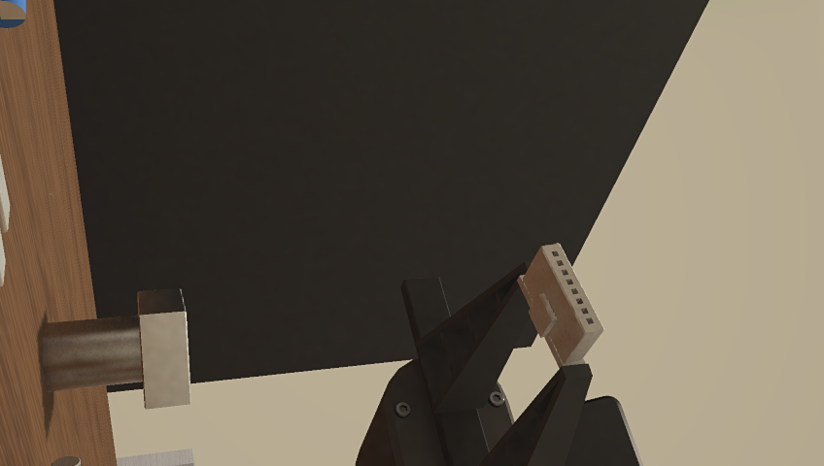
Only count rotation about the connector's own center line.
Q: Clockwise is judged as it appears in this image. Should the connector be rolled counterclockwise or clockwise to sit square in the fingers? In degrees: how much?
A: 7° clockwise
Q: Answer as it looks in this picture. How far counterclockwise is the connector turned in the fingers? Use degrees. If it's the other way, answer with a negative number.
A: 7
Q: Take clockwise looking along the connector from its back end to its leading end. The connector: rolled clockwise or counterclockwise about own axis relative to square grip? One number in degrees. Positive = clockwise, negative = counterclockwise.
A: 7
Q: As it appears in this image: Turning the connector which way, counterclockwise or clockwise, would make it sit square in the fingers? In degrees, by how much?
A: 7° clockwise
